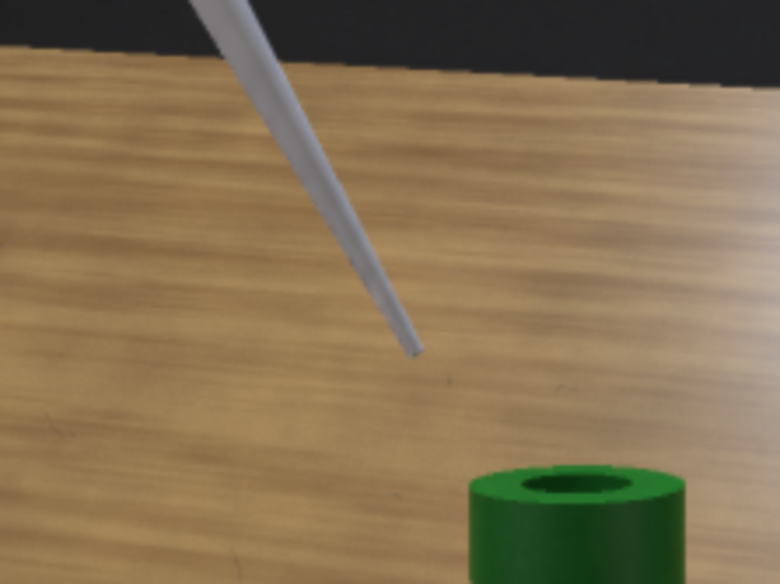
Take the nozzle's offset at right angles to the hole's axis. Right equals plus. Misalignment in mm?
-9.6 mm
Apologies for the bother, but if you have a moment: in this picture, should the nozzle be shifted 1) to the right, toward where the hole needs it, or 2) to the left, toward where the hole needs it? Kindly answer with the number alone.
1
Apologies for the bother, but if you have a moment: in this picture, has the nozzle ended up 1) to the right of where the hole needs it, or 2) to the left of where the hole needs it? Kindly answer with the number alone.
2
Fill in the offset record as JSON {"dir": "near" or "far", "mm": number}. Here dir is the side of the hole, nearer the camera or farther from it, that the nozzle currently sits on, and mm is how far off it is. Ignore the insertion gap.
{"dir": "near", "mm": 5.9}
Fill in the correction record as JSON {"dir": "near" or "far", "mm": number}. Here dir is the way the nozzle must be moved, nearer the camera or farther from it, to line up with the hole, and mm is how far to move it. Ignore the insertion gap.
{"dir": "far", "mm": 5.9}
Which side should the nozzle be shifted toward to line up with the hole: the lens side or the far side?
the far side
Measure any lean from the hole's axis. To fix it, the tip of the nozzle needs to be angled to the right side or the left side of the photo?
It needs to be angled to the left side.
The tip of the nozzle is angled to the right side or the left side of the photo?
It is angled to the right side.
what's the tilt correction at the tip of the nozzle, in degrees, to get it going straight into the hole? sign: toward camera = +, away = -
-12°
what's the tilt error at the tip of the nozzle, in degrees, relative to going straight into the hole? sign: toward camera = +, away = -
+12°
